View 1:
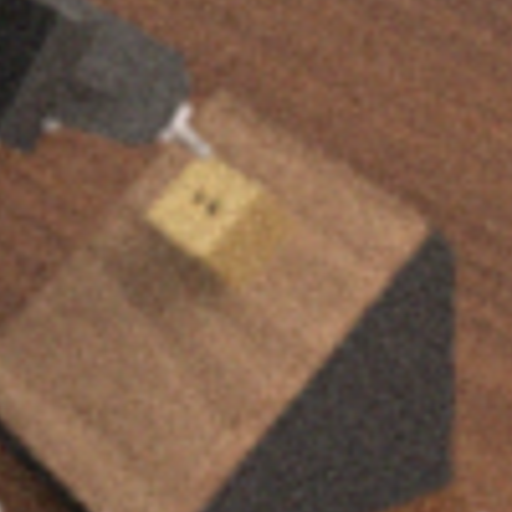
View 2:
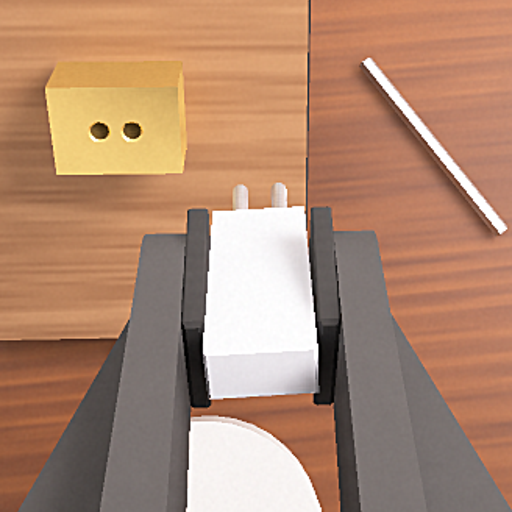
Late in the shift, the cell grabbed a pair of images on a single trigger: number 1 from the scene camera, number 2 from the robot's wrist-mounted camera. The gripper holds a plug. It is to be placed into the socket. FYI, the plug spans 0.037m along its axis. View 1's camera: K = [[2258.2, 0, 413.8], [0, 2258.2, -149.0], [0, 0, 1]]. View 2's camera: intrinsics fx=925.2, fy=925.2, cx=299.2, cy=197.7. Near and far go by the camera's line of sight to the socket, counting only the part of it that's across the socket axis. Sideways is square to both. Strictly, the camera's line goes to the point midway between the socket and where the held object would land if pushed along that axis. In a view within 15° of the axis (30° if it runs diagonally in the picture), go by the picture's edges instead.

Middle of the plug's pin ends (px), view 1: [196, 151]
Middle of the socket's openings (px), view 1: [202, 203]
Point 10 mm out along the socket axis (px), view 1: [169, 170]
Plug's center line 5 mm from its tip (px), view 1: [178, 133]
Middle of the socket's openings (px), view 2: [115, 131]
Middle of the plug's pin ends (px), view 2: [259, 190]
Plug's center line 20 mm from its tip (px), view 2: [260, 275]
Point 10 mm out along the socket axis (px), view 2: [107, 161]
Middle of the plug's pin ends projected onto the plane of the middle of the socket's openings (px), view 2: [258, 113]
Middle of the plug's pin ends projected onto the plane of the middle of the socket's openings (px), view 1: [282, 237]
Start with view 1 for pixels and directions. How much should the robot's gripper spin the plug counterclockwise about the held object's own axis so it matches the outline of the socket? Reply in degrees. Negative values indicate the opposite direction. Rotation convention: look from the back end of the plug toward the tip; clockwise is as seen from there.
-3
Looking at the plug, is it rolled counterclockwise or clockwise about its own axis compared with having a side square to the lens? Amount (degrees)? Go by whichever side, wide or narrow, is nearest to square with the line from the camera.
Hard to tell from this view: probably between 11° clockwise and 36° counterclockwise. I'd look again from closer, or from another side.
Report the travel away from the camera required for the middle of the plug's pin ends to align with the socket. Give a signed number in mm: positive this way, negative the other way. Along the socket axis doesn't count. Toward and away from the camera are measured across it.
+22
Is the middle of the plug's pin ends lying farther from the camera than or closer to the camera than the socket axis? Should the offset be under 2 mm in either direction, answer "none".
Closer
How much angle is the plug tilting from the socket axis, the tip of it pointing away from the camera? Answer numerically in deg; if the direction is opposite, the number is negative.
0
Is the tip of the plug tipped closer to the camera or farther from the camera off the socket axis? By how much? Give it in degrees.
0°
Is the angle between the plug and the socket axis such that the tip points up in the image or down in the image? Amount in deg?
0°
